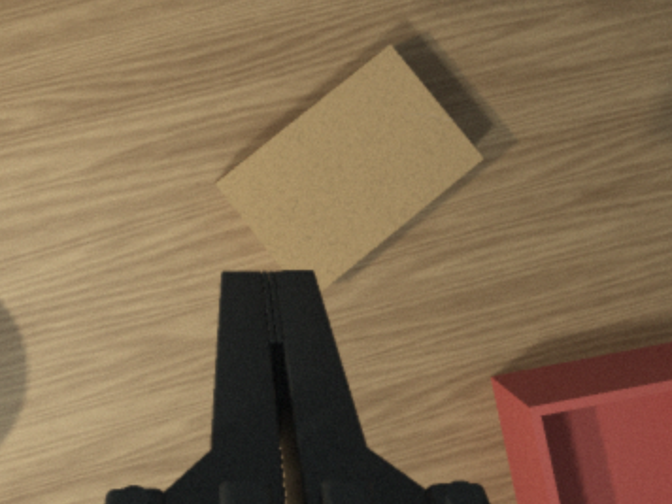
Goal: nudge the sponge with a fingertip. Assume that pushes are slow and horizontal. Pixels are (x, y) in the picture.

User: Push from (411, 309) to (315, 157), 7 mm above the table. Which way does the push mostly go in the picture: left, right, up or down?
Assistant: up

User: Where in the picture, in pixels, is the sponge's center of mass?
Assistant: (344, 170)

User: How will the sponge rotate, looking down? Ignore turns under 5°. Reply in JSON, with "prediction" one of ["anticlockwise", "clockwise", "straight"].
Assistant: {"prediction": "clockwise"}
